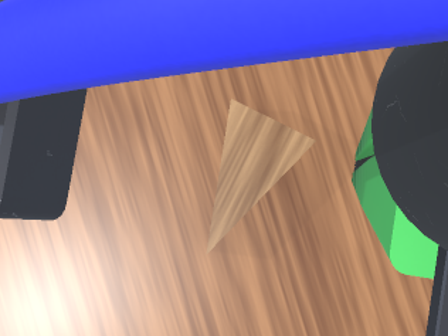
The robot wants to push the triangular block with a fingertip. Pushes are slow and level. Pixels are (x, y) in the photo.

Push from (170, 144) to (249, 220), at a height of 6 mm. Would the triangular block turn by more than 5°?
Yes
